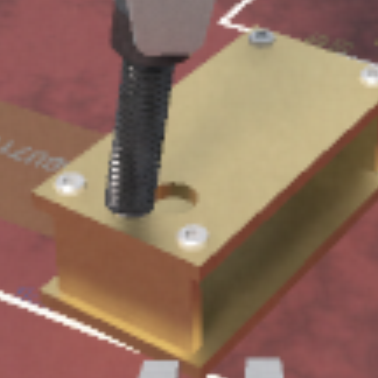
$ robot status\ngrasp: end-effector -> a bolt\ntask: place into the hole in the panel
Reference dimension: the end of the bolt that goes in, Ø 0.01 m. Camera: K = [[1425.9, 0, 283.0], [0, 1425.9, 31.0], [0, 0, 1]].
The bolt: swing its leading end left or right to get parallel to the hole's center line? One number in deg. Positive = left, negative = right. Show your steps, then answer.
Leading end at (129, 204)
30 mm back along its center line: (147, 75)
If it were straight, that would be at (124, 74)
The difference has a component of 23.2 px right
At about 5.41 px/mm, that's 23.2 / 5.41 = 4.3 mm
Its top leans asin(4.3 / 30) = 8° that way, so its leading end points left
Answer: -8
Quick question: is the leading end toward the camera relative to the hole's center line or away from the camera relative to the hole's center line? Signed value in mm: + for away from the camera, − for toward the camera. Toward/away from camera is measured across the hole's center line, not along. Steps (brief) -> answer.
Leading end at (129, 204), hole at (171, 198)
Gap along the axis ≈ 3.5 mm
Pushed straight in, it lands at (129, 218)
Its miss has a component of 18.3 px toward the camera
Scale that way ≈ 3.06 px/mm
Offset = 18.3 / 3.06 = 6.0 mm
Answer: -6.0
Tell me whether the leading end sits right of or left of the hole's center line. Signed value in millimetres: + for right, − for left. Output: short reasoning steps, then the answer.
Leading end at (129, 204), hole at (171, 198)
Gap along the axis ≈ 3.5 mm
Pushed straight in, it lands at (129, 218)
Its miss has a component of 42.4 px left
Scale that way ≈ 5.04 px/mm
Offset = 42.4 / 5.04 = 8.4 mm
Answer: -8.4
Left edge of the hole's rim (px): (144, 199)
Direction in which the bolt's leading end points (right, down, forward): [-0.16, 0.86, 0.48]
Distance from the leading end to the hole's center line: 10.3 mm
